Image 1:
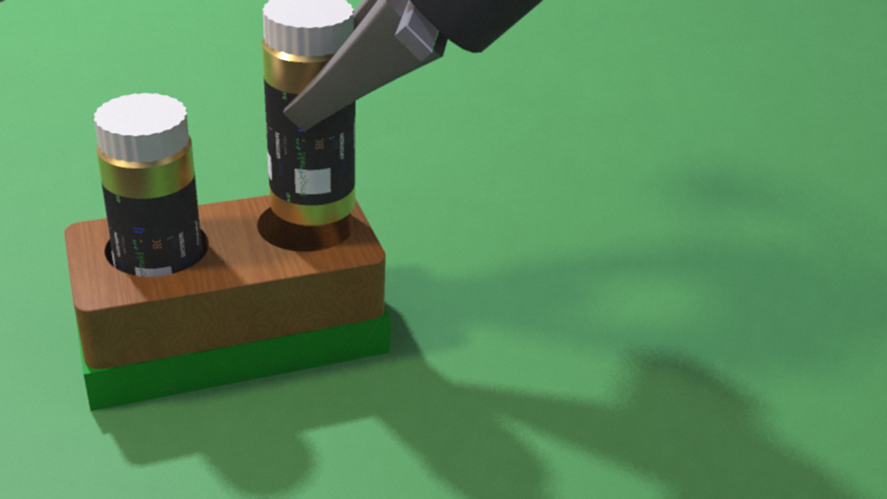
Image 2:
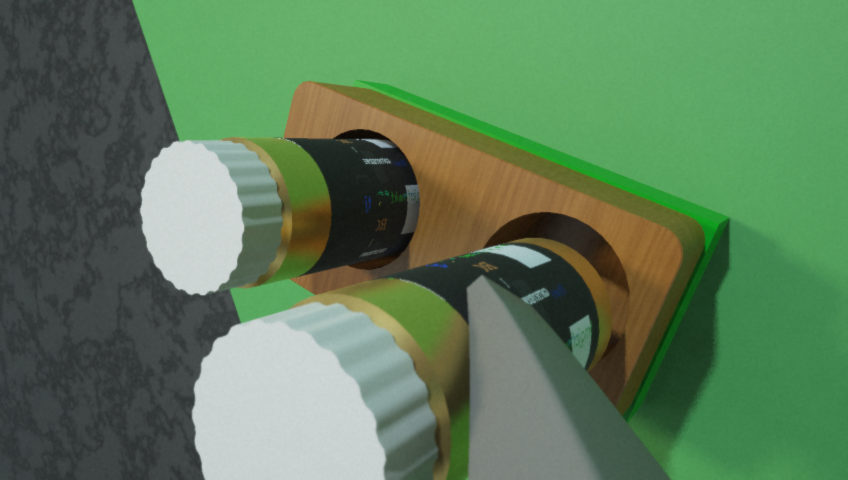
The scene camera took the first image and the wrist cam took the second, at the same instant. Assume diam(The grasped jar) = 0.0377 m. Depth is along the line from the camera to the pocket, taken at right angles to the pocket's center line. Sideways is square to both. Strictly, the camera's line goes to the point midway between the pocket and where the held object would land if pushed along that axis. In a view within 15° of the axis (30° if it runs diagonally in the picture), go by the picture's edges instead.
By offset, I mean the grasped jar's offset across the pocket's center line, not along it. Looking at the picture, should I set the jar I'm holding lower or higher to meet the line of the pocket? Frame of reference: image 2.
higher
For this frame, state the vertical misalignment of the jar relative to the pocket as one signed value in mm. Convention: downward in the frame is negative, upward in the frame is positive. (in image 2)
-3 mm
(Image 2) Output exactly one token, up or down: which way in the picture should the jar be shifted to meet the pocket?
up
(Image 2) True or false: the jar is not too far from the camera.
True
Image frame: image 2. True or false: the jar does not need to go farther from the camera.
False
